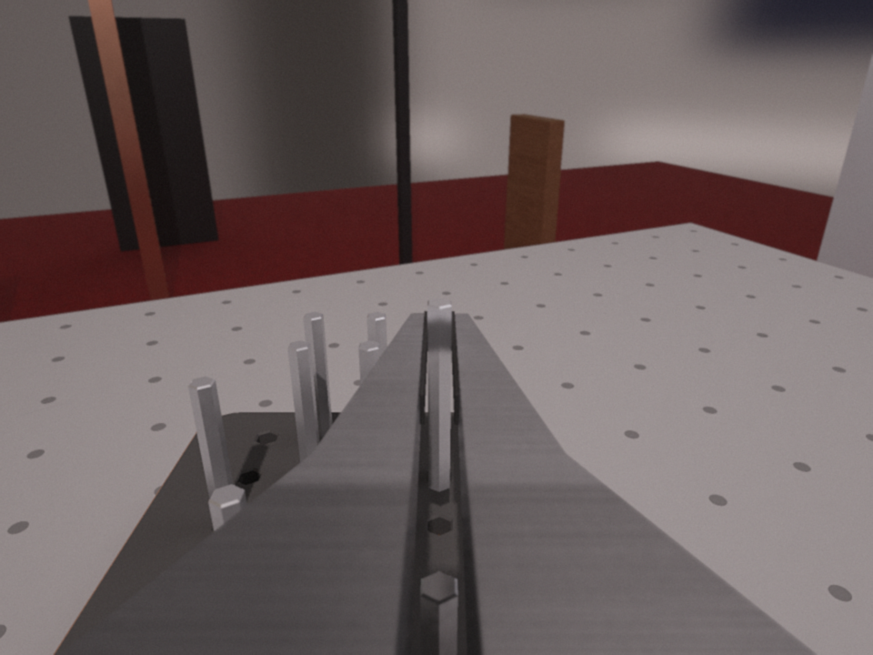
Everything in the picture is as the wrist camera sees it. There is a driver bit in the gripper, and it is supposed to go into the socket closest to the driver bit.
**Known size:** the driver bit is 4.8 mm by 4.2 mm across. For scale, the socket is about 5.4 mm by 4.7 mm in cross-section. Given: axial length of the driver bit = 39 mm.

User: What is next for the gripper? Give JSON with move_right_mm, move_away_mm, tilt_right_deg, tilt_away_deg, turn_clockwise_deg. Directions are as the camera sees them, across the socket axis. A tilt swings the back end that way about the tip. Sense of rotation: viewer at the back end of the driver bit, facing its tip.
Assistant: {"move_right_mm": 0.0, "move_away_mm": -0.1, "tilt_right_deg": 0, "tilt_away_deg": 0, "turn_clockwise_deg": 0}

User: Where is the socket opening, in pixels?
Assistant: (439, 524)

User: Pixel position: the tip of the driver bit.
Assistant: (439, 484)

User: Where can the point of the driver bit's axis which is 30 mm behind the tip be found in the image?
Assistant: (439, 350)

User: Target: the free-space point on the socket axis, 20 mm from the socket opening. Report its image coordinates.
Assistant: (439, 443)

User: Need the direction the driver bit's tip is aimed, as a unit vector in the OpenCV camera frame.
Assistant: [0.00, 0.91, 0.41]

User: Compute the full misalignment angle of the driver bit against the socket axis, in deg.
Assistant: 0°
